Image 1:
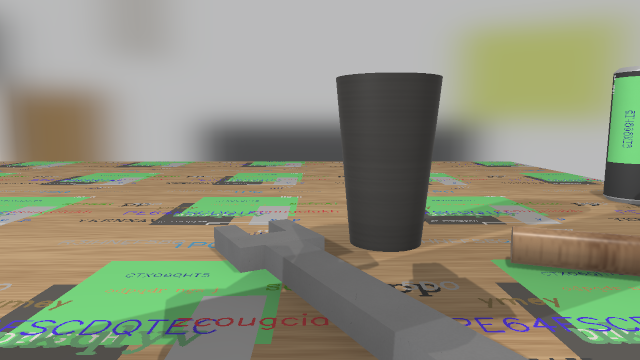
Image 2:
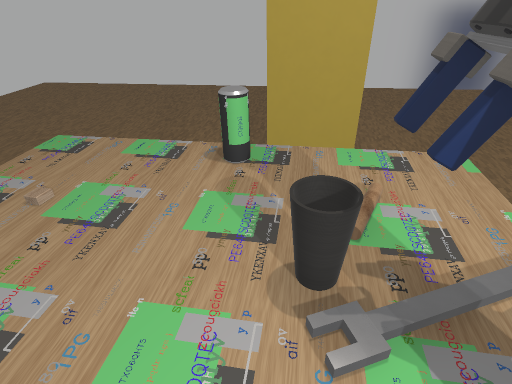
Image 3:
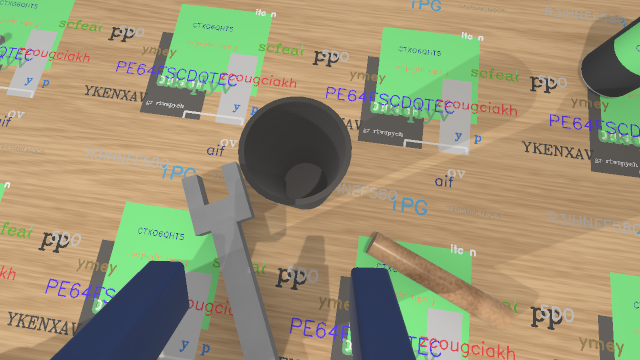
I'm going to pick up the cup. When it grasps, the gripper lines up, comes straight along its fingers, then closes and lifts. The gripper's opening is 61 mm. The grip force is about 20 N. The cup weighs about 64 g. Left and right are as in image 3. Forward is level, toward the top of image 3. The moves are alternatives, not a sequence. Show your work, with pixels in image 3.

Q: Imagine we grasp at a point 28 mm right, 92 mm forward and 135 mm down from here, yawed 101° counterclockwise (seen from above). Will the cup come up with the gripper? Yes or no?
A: Open fingertips: [326, 124] and [338, 190]
Their height above the table: 25 mm
Way in: a finger hits the cup at [332, 189].
Answer: No

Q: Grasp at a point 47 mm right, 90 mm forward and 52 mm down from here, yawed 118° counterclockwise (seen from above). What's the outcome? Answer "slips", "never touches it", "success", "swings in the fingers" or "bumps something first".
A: Open fingertips: [344, 78] and [390, 162]
Their height above the table: 108 mm
Way in: clear.
Between the pads: nothing. They close 9 mm short of it.
Answer: never touches it

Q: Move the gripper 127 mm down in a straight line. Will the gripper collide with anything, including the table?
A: Path of the gripper's tip: [268, 286] to [297, 265]
Height above the table: 160 mm to 33 mm
Nothing is in the way.
Answer: No.
